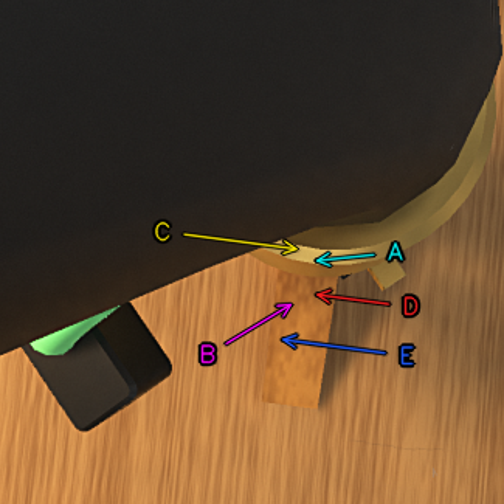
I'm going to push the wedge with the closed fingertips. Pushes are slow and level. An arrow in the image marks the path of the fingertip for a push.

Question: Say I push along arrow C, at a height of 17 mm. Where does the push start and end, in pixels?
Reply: From (183, 234) to (296, 248)

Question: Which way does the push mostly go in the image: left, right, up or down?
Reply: right

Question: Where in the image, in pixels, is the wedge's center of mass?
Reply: (304, 294)

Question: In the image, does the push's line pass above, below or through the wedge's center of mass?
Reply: Above it

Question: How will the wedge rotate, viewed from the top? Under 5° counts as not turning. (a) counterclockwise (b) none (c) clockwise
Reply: c
